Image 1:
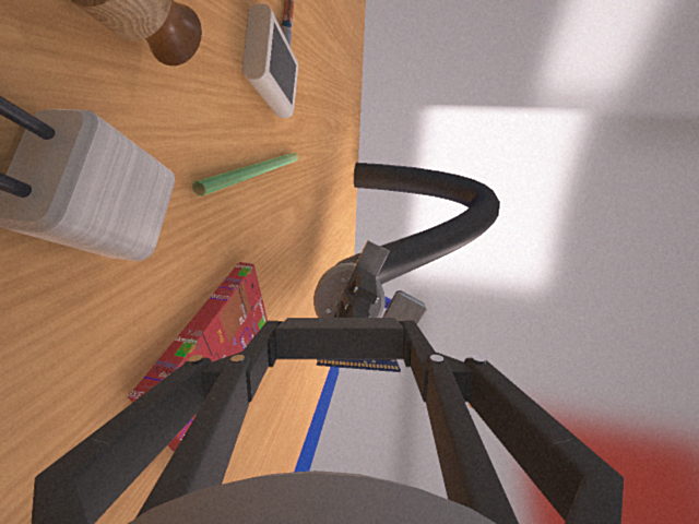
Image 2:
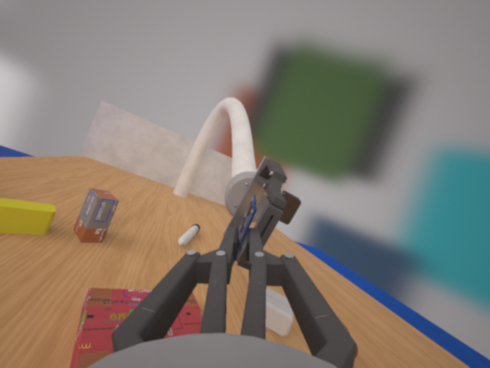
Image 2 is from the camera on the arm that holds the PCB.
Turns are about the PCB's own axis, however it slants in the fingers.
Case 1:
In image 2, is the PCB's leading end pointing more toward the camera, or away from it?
Away

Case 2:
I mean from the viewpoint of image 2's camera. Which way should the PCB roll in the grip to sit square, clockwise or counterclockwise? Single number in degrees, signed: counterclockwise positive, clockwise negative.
20.8

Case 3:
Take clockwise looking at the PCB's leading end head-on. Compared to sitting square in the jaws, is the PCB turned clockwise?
No

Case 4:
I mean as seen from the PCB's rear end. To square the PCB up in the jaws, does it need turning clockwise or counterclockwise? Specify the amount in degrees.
Counterclockwise, 20.8 deg
